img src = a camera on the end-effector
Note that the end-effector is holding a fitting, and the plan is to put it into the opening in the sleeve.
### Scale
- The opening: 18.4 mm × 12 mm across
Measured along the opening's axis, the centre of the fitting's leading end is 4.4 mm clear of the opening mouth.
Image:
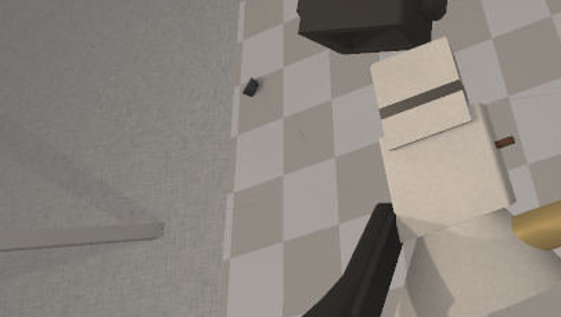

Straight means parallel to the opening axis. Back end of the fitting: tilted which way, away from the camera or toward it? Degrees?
Toward the camera, 8°

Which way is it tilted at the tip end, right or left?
left

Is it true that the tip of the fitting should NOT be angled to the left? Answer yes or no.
yes

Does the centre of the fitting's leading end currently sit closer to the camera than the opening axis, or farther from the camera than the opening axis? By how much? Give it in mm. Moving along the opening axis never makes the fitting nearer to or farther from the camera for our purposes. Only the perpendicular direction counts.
5.5 mm closer

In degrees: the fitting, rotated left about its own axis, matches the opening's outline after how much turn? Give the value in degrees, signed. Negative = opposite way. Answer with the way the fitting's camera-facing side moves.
1
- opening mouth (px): [368, 41]
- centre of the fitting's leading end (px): [417, 56]
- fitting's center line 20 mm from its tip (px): [442, 151]
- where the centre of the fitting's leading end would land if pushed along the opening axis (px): [418, 37]
